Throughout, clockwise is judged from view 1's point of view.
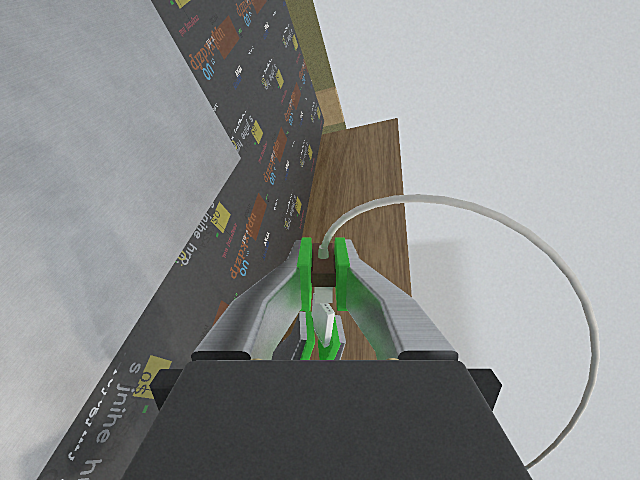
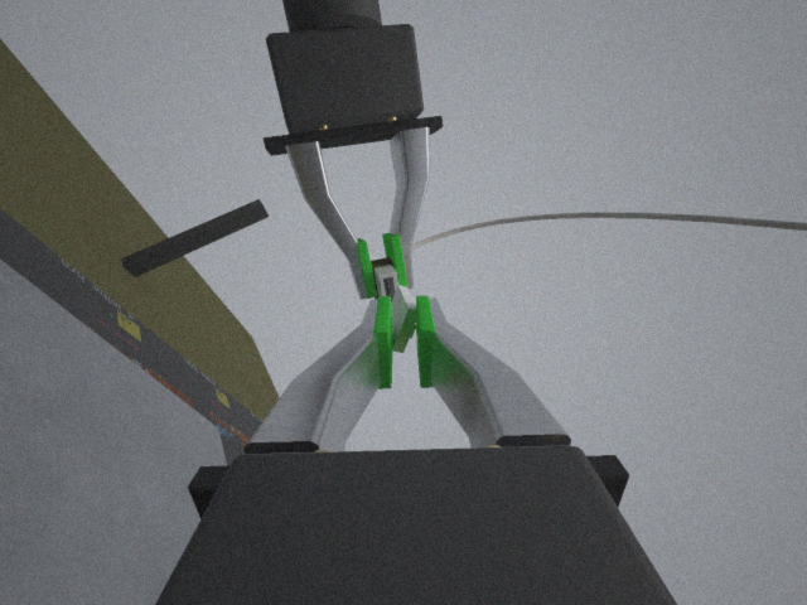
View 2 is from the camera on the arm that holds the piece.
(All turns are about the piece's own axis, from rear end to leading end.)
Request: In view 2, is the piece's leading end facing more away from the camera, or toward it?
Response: Away
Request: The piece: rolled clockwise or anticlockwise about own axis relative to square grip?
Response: Anticlockwise
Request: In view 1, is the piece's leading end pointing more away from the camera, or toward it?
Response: Toward
